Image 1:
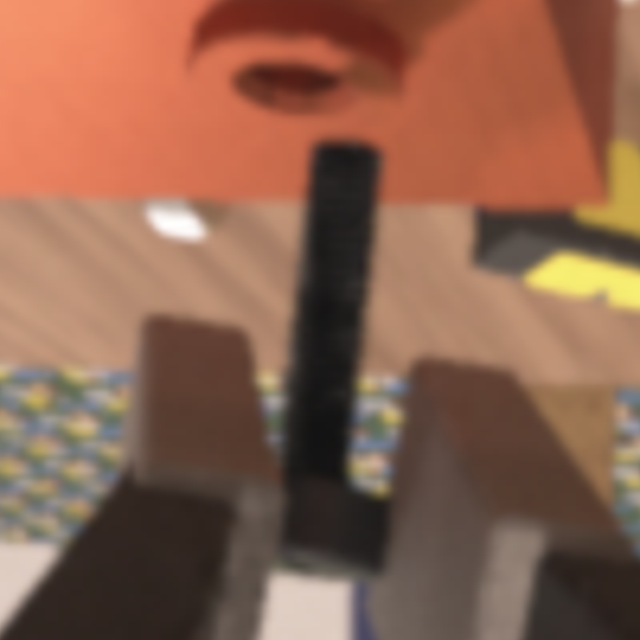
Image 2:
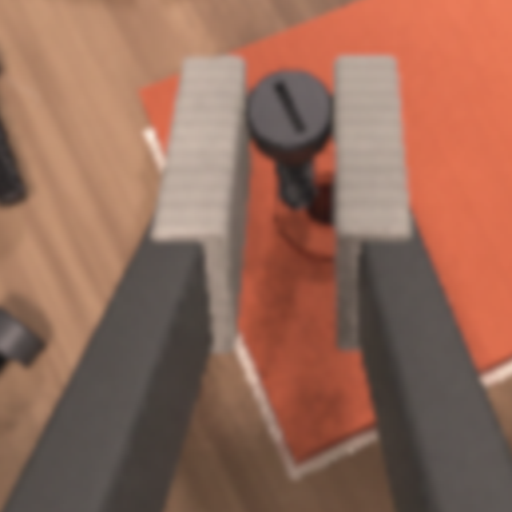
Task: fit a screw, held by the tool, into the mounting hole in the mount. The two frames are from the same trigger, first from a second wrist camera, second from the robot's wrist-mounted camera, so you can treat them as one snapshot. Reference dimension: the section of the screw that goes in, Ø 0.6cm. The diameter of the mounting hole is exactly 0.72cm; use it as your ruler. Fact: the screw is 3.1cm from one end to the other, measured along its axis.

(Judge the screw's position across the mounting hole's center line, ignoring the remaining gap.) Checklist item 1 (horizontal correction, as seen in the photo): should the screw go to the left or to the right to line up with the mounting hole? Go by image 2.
Right
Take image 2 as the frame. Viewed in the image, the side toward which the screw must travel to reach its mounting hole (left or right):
Right
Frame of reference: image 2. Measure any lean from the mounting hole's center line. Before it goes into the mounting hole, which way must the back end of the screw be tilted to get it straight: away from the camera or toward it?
The back end must be tilted 4° toward the camera.
